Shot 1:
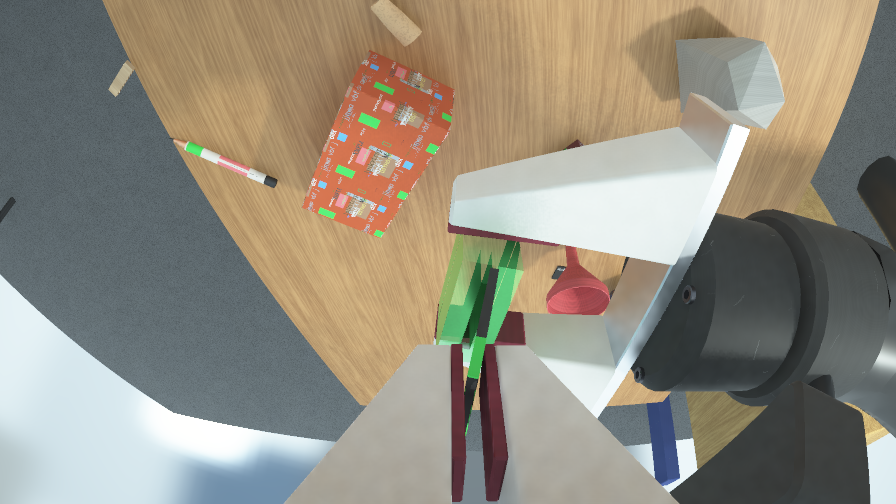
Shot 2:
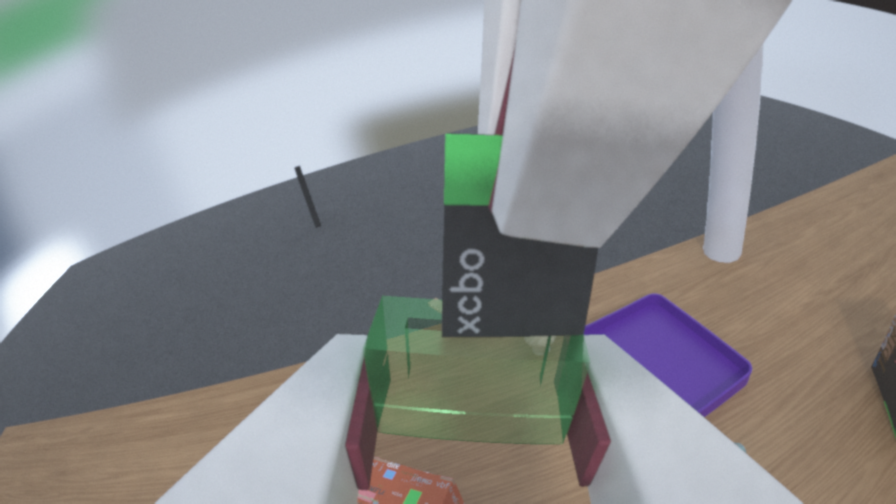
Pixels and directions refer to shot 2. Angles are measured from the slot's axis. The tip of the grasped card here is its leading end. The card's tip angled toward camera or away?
toward
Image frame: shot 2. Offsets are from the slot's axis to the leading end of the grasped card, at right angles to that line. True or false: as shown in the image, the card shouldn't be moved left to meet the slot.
False
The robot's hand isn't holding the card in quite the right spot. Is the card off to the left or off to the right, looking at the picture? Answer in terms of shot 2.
It's off to the right.
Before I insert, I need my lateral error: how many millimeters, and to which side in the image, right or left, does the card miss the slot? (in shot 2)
6.0 mm, right
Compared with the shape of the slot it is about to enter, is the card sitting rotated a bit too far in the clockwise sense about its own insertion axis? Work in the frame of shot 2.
No
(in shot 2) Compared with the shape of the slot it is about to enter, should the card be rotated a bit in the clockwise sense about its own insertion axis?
Yes
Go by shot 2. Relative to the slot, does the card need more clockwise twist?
Yes.
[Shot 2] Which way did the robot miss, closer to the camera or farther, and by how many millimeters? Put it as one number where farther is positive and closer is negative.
-1.5 mm
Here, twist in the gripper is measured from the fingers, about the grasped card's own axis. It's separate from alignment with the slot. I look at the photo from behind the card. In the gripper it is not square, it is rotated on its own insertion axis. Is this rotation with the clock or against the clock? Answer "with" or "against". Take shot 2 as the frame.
with
